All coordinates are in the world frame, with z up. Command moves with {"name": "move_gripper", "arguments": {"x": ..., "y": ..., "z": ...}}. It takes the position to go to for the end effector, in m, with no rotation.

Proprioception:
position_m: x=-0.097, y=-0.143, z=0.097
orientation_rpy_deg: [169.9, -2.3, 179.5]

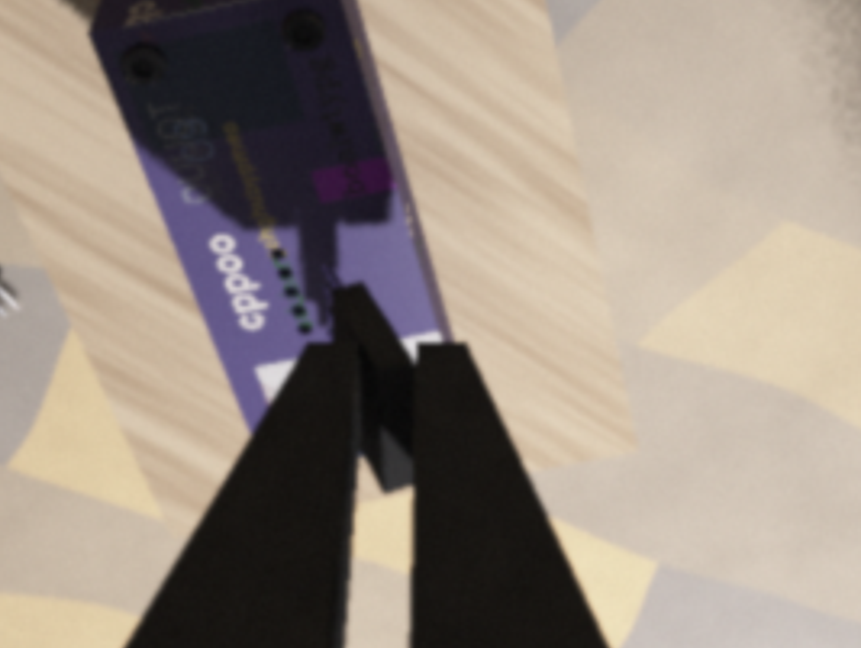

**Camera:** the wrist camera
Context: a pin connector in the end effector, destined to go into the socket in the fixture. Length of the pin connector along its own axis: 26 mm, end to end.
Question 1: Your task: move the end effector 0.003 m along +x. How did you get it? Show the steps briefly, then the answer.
Now at x=-0.097, y=-0.143, z=0.097
Move by x=0.003, y=0.000, z=0.000
x: -0.097 + 0.003 = -0.094
y: -0.143 + 0.000 = -0.143
z: 0.097 + 0.000 = 0.097
Answer: {"name": "move_gripper", "arguments": {"x": -0.094, "y": -0.143, "z": 0.097}}

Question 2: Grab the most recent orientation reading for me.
[169.9, -2.3, 179.5]

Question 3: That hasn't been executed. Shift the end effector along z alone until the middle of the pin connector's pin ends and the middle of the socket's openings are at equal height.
{"name": "move_gripper", "arguments": {"x": -0.097, "y": -0.143, "z": 0.095}}
